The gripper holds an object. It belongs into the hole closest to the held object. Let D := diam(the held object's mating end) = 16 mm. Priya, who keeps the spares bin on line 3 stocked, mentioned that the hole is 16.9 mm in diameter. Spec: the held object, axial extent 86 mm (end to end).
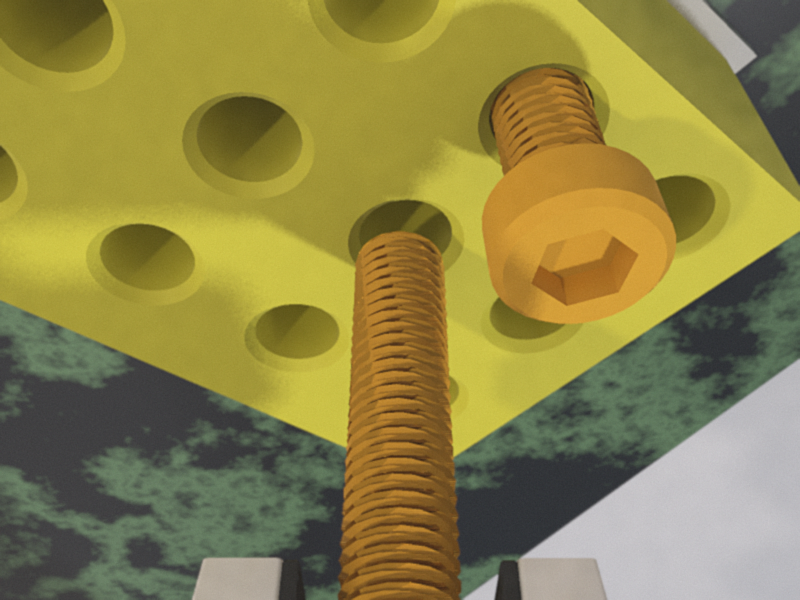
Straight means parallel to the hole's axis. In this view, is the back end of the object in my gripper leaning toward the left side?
Yes
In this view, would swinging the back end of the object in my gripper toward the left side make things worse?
Yes
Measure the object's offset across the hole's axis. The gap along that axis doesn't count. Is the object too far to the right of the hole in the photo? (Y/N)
N
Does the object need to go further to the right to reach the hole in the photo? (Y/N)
Y
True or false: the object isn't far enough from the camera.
False
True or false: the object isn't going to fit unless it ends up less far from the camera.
True
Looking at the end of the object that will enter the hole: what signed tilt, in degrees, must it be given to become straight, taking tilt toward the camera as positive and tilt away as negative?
2°
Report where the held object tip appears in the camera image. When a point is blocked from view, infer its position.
(399, 262)
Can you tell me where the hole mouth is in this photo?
(406, 243)
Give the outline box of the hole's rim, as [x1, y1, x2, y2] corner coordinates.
[359, 207, 452, 276]
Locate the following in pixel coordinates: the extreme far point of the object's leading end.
(402, 291)
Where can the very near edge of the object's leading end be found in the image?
(397, 231)
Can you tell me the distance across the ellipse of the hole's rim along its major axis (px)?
94 px
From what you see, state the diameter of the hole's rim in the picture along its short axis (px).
69 px
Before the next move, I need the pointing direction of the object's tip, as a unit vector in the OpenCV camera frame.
[0.00, -0.70, 0.71]
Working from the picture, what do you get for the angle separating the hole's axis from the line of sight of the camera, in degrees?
43°
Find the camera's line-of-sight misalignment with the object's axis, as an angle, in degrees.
42°
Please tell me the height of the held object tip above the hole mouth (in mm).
2.9 mm
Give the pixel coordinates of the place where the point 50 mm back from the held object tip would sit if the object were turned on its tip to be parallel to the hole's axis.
(416, 513)
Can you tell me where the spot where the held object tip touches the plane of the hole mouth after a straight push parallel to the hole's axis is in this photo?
(399, 251)
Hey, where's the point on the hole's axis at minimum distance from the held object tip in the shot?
(407, 254)
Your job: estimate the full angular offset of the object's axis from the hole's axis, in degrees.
3°
